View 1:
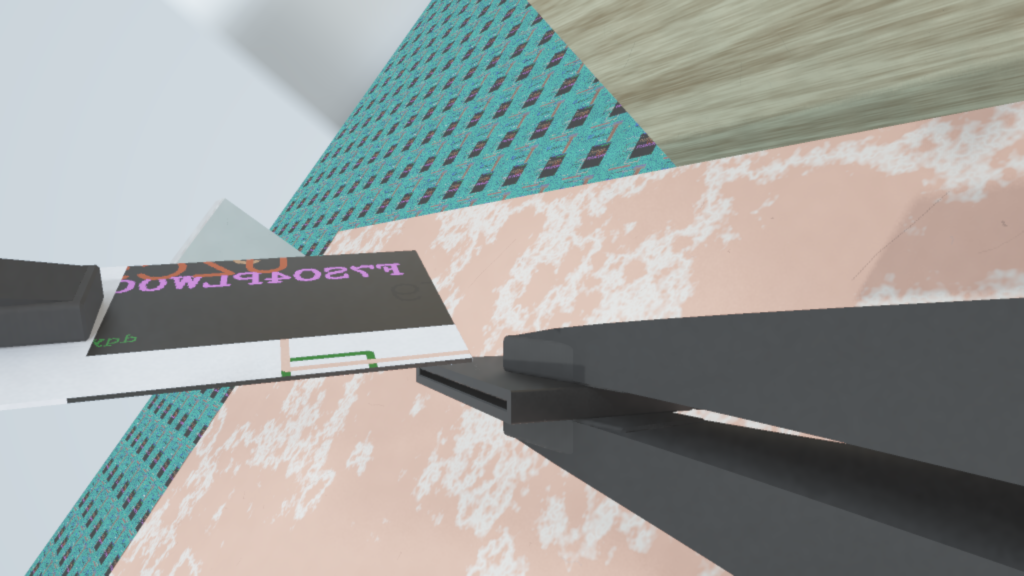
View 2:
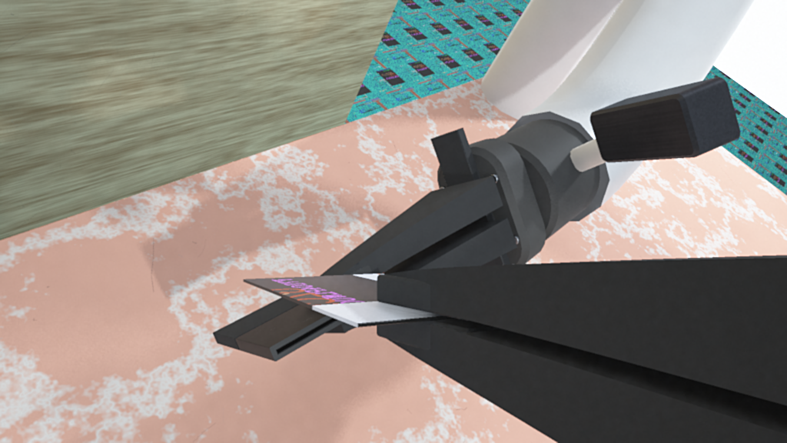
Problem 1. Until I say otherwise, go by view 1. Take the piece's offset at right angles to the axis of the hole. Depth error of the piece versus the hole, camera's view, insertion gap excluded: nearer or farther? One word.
farther

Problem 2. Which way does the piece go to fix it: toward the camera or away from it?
Toward the camera, 2.4 mm.

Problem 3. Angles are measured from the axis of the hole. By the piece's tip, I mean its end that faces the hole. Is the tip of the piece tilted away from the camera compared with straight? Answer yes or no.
no

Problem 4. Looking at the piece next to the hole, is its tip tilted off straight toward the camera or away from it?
Its tip is tilted off toward the camera.

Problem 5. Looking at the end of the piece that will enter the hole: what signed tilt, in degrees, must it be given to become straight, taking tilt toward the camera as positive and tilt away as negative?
-6°

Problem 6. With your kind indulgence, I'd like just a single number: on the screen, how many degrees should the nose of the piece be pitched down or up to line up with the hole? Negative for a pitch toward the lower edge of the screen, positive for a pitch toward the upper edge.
-4°

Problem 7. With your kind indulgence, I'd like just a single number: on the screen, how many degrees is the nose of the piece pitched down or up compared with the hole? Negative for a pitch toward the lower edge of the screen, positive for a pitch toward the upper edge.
+4°

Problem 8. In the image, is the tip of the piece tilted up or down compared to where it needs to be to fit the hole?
up

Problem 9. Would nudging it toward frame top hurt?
Yes

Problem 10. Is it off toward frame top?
Yes
